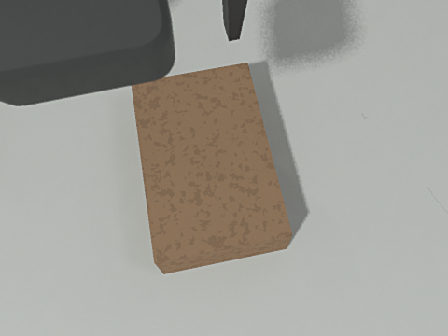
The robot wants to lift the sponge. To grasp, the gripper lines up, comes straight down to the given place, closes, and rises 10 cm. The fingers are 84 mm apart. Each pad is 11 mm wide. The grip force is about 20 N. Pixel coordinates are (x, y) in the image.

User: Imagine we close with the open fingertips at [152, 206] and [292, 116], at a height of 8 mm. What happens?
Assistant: A finger hits the sponge on the way in.
